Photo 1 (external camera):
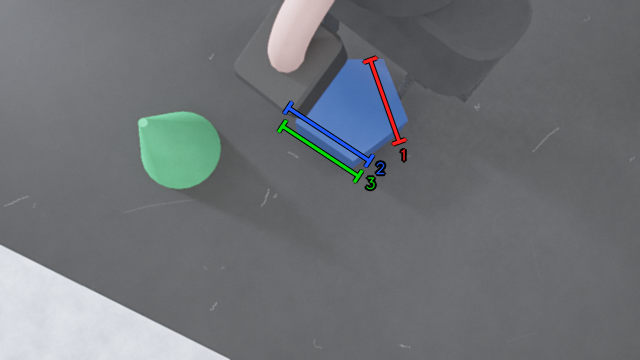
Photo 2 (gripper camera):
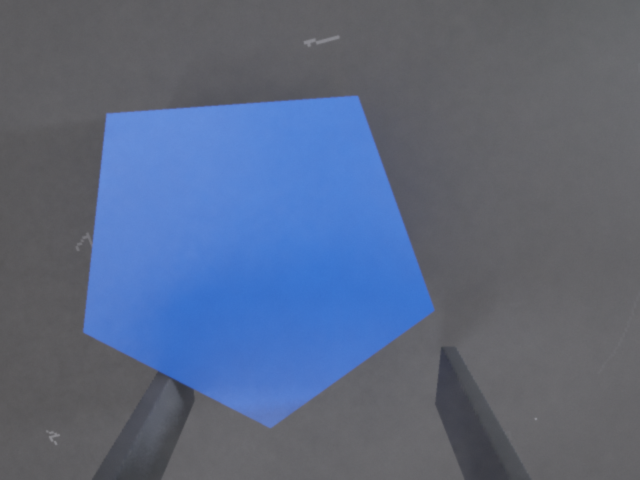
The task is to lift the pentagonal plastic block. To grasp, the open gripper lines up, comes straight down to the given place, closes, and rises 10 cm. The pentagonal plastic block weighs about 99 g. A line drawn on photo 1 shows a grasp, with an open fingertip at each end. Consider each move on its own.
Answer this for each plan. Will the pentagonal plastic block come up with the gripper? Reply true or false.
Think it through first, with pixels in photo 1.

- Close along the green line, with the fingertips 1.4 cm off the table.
Open fingertips: (282, 126) and (358, 176)
Way in: clear.
The fingers overlap it by 1.6 cm from their tips.
Width at the pads: 4.7 cm
Once gripped, the pads press on it about 20° from head-on.
Weight: about 99 g
Center of mass: (349, 111), 3.0 cm horizontally from the middle of where it's gripped
The pads can hold that.
Answer: true

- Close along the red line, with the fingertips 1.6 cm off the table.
Open fingertips: (370, 60) and (399, 141)
Way in: clear.
The fingers overlap it by 1.5 cm from their tips.
Width at the pads: 5.3 cm
Once gripped, the pads press on it about 20° from head-on.
Weight: about 99 g
Center of mass: (349, 111), 2.7 cm horizontally from the middle of where it's gripped
The pads can hold that.
Answer: true
